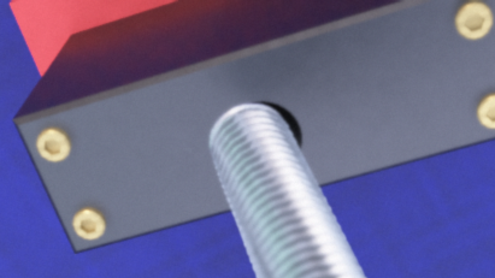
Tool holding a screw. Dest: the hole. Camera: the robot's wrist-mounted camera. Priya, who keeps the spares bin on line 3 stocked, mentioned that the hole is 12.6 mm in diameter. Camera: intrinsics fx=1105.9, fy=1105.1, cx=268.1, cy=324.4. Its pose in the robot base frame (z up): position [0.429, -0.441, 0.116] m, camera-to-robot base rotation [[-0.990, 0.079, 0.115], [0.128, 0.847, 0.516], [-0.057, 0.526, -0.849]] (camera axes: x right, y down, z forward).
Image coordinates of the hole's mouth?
(263, 138)

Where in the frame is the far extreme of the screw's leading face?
(241, 173)

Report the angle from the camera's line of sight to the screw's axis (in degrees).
30.0°

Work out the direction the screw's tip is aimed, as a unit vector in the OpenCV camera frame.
[-0.22, -0.59, 0.77]

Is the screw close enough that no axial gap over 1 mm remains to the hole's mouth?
no

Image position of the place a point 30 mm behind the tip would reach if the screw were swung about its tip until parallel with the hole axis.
(230, 232)

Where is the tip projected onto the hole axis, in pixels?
(256, 183)

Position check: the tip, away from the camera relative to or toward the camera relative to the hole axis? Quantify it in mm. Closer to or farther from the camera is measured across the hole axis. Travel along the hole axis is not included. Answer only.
toward, 7 mm

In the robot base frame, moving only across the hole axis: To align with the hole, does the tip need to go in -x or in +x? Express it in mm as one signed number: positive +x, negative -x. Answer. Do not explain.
0

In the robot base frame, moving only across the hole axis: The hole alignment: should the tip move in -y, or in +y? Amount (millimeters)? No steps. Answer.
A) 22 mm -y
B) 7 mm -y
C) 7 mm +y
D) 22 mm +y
C

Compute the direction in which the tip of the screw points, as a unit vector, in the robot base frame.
[0.26, -0.13, -0.96]

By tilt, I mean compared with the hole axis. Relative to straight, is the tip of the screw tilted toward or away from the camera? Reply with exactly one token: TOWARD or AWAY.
TOWARD

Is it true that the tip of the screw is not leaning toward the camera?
No

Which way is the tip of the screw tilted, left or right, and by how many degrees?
Left, 16.7 degrees

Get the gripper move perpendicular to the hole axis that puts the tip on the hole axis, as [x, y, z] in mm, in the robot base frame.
[-0.2, 7.2, 0.0]

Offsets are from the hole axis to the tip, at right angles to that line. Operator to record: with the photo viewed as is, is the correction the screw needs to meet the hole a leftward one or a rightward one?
Rightward

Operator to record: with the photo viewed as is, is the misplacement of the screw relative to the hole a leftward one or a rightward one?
Leftward
